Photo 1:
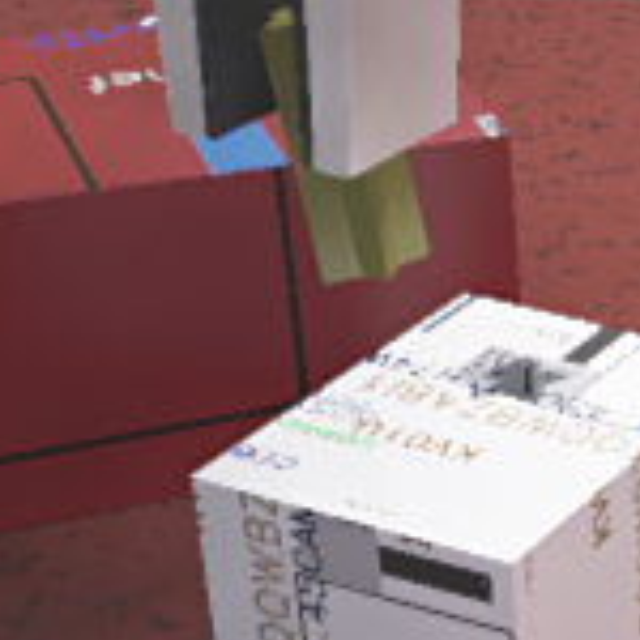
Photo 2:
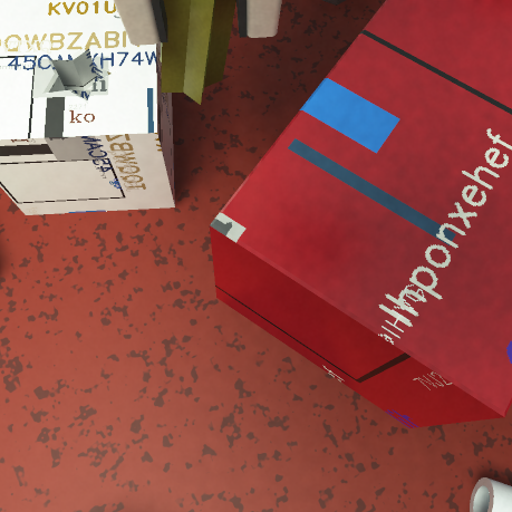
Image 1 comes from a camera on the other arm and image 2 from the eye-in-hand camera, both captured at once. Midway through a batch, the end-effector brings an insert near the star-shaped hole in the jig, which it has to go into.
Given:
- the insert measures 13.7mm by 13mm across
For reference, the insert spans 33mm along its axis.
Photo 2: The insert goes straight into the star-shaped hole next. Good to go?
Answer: Not yet. Tilt the insert's upper end 8.4 degrees left, pivoting on its tip. Move the insert 23.1 mm left and 13.3 mm away from the camera. Then guide it straight in.
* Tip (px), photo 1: (372, 263)
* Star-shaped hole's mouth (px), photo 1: (512, 376)
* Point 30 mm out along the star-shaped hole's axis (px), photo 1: (496, 153)
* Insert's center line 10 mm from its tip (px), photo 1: (353, 191)
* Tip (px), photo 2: (188, 78)
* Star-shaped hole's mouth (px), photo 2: (76, 72)
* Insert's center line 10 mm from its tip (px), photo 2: (191, 41)
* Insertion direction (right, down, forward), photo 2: [-0.03, 0.33, 0.94]
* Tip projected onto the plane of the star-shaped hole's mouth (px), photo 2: (190, 97)
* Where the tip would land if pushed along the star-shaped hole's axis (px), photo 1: (376, 308)
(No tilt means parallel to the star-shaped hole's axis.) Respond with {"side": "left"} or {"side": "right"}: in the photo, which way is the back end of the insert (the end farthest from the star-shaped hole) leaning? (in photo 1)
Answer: {"side": "left"}
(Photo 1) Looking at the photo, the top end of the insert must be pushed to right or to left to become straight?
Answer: right
